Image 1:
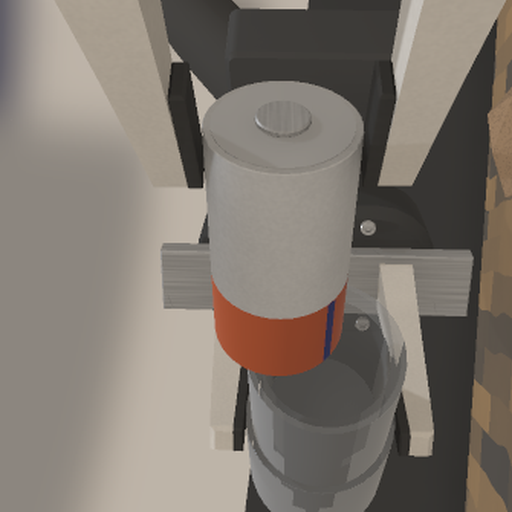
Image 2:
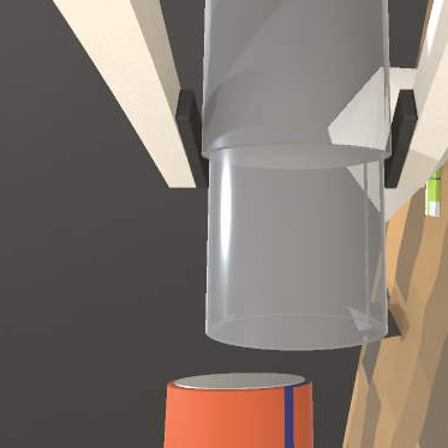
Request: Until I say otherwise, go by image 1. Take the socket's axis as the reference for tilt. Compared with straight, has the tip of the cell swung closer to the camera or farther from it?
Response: closer
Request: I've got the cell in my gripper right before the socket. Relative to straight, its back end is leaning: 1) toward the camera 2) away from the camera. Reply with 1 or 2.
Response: 2
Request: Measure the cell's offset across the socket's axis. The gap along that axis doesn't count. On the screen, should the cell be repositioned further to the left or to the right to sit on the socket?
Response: It should be repositioned further to the right.
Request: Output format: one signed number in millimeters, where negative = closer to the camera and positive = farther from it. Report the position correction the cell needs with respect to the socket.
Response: -1.7
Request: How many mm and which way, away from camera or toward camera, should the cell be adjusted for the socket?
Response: 1.7 mm toward the camera.
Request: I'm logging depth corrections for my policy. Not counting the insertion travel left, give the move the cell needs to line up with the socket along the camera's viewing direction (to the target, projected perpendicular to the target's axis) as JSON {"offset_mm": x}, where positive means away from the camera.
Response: {"offset_mm": -1.7}
